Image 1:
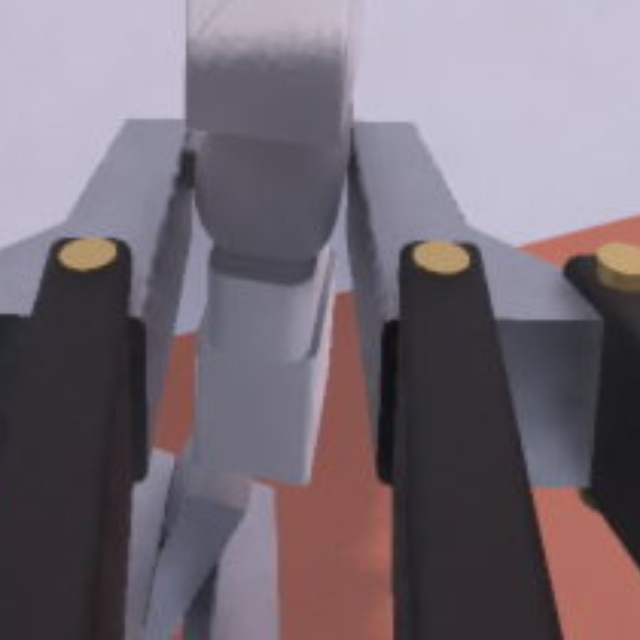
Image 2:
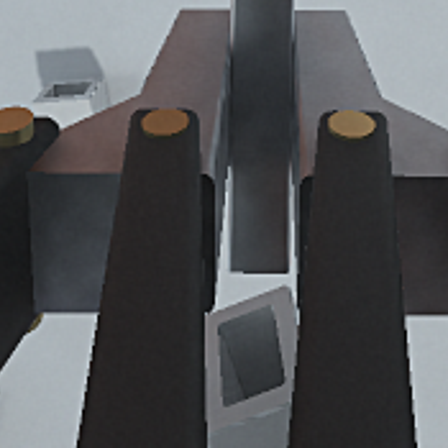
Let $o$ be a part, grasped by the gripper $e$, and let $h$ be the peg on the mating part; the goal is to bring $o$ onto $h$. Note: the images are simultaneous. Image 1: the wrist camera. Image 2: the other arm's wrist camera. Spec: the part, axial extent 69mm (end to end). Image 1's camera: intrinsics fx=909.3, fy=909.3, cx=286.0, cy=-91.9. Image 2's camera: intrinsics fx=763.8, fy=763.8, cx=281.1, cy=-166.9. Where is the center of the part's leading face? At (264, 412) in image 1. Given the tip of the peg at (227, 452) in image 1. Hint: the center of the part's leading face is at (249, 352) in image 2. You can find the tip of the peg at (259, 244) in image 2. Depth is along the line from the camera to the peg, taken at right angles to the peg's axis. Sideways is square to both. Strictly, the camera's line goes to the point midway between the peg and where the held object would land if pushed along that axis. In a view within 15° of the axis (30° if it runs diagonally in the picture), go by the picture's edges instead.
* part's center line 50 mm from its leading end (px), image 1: (283, 51)
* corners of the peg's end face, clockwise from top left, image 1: (208, 399), (261, 417), (248, 511), (189, 492)
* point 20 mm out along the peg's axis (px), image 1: (277, 360)
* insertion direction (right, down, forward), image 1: [-0.34, 0.84, 0.43]
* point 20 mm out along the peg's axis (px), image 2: (257, 389)
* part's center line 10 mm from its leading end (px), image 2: (272, 413)
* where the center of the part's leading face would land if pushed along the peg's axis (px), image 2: (251, 254)
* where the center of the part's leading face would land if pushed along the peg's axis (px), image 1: (231, 472)
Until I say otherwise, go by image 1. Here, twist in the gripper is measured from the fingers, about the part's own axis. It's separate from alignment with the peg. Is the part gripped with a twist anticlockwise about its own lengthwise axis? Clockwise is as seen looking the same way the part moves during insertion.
no
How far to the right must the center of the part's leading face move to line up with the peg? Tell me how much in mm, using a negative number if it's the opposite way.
-2
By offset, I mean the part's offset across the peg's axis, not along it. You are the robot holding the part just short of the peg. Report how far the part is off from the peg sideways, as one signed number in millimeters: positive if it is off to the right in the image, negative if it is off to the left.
+2 mm
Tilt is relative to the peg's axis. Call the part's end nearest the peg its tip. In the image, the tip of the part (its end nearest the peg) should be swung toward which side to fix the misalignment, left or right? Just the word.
left
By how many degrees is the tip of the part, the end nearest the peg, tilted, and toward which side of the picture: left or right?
20.0° to the right
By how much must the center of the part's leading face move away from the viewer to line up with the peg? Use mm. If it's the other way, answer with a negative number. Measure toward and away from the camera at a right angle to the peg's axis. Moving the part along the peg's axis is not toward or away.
2
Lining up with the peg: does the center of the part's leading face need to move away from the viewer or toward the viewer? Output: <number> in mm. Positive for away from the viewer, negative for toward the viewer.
2
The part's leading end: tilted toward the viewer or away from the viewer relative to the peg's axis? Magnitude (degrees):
toward, 2.6 deg
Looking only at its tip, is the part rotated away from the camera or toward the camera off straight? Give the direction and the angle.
Toward the camera, 2.6°
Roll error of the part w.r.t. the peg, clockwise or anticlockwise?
clockwise
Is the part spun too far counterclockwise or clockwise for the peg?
Clockwise
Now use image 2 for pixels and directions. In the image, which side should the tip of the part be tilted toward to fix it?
Right
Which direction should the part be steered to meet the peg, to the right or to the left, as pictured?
It should be steered to the right.
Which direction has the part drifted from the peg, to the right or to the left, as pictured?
It has drifted to the left.
